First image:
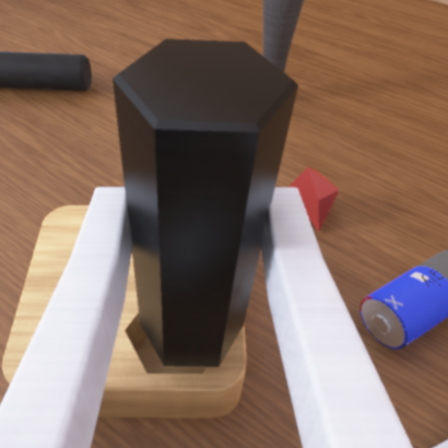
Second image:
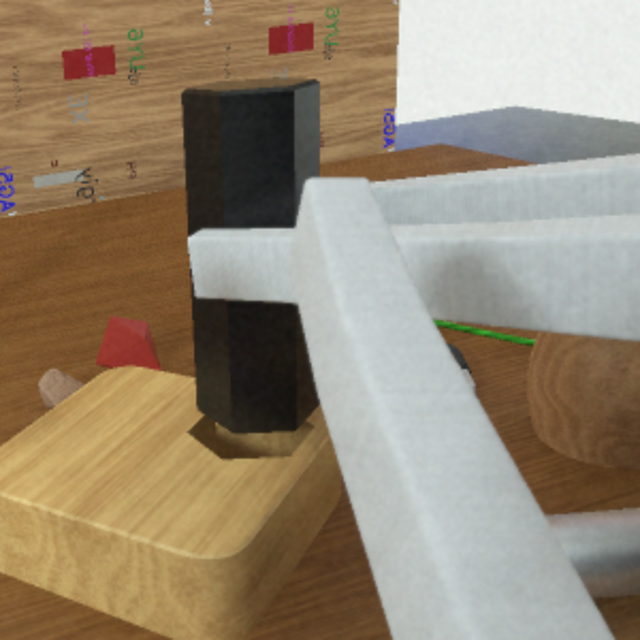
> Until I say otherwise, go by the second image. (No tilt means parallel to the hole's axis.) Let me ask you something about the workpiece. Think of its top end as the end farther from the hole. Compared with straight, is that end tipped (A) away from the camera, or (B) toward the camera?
A

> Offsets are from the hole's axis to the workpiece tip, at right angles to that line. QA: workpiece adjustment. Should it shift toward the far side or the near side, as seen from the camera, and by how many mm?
Near side, 5.4 mm

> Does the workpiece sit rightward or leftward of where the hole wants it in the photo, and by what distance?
Rightward, 2.7 mm

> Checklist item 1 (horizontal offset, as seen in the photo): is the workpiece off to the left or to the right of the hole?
Right
